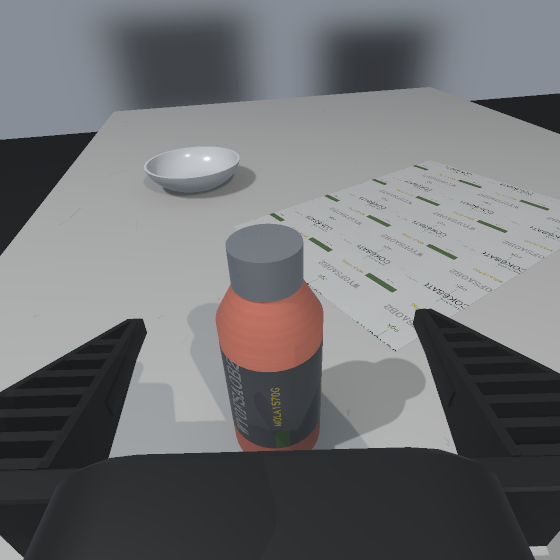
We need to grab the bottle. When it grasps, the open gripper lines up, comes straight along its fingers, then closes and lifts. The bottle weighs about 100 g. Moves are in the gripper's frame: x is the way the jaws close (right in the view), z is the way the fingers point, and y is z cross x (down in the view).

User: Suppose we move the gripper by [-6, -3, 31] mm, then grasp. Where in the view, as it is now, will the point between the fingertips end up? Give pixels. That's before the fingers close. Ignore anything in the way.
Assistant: [262, 257]

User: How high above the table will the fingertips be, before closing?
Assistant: 105 mm

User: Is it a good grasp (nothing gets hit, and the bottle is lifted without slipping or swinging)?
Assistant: Yes.

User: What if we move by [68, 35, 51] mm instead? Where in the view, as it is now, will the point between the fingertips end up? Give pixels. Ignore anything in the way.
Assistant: [430, 298]

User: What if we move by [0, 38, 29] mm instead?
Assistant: [282, 344]

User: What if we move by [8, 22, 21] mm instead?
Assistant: [301, 327]

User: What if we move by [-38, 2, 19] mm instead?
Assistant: [169, 292]
